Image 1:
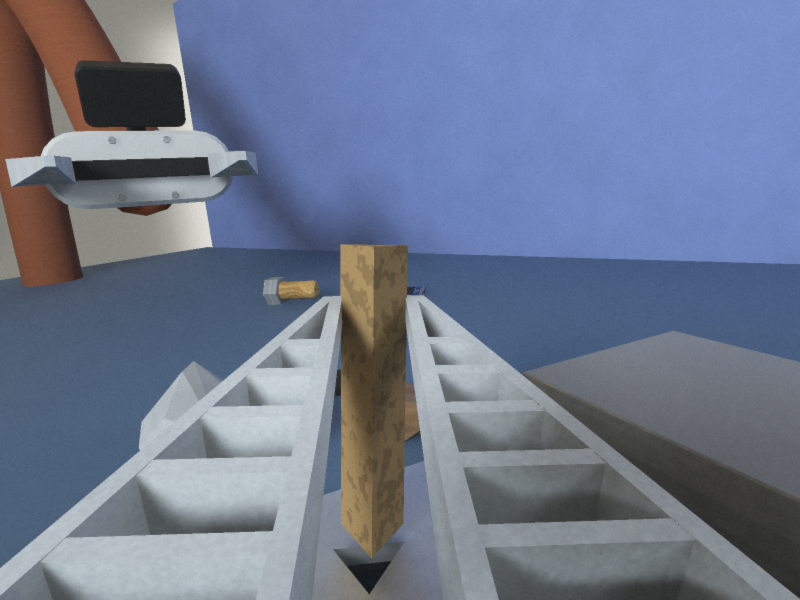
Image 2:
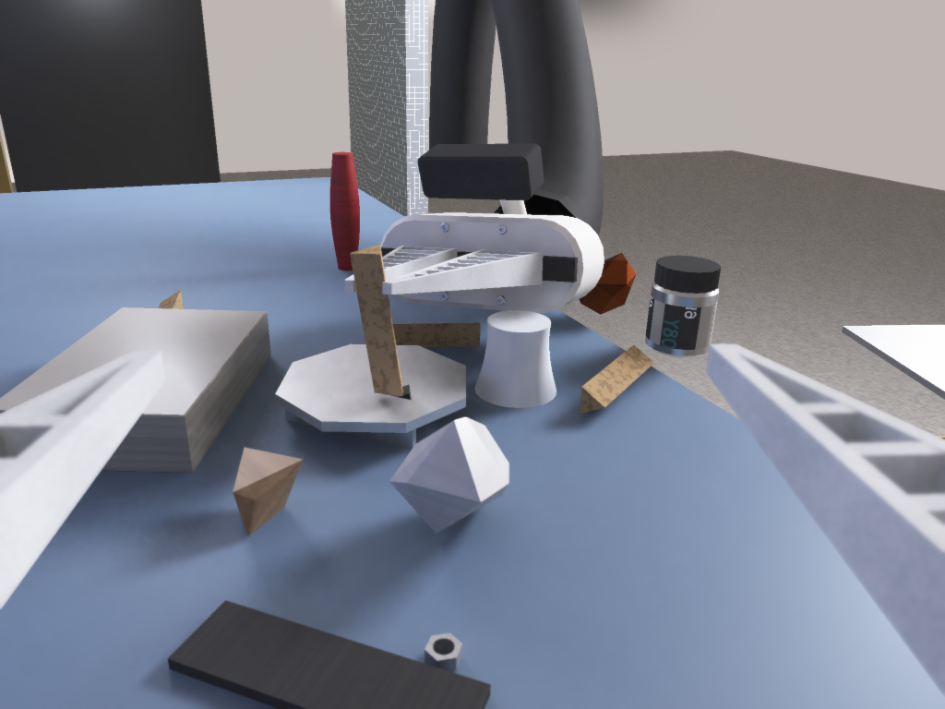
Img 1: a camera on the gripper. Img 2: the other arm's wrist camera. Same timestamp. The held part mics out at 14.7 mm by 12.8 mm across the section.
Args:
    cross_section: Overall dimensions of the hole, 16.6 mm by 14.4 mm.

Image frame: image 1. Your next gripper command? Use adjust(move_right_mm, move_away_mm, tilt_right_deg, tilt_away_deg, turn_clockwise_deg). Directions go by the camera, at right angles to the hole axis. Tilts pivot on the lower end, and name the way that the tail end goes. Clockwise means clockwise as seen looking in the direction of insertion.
adjust(-1.3, -4.4, -6, -4, -1)
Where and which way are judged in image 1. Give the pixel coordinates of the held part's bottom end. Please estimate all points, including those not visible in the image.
(372, 534)
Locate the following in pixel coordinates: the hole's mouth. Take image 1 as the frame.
(369, 560)
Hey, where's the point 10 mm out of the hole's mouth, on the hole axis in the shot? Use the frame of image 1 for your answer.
(364, 520)
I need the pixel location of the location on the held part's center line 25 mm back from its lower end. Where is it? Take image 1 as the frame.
(372, 430)
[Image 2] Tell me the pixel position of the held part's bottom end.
(393, 390)
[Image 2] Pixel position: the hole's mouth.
(399, 392)
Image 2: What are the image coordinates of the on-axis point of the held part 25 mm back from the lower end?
(384, 339)
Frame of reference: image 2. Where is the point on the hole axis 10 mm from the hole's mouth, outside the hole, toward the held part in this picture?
(399, 372)
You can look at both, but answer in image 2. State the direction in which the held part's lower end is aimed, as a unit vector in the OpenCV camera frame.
[0.10, 0.90, 0.43]
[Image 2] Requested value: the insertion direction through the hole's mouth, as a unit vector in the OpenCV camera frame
[-0.02, 0.92, 0.39]
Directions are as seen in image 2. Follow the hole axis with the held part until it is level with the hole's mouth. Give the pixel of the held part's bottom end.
(393, 395)
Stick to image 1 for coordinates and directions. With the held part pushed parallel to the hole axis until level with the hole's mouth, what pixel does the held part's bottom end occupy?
(373, 545)
